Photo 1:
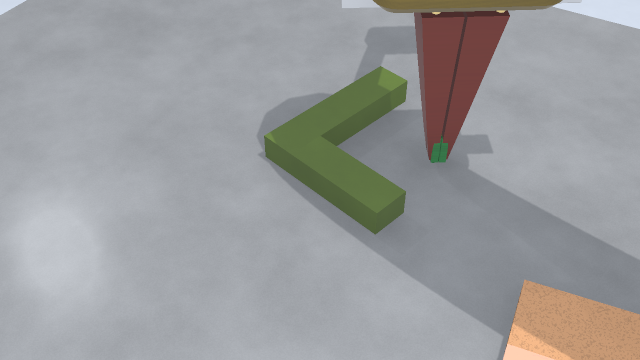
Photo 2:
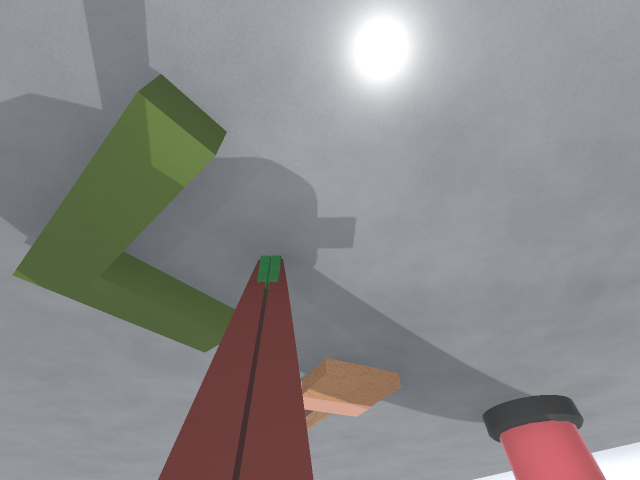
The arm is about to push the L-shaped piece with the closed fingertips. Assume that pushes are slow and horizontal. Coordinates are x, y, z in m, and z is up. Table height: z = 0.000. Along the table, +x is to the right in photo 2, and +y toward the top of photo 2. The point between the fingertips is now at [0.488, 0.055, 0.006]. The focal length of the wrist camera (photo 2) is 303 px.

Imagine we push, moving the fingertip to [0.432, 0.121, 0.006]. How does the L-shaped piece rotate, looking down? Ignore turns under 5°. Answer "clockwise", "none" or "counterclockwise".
counterclockwise

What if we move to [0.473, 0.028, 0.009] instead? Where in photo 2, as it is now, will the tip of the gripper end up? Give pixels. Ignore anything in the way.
[249, 303]

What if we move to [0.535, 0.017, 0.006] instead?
[359, 308]
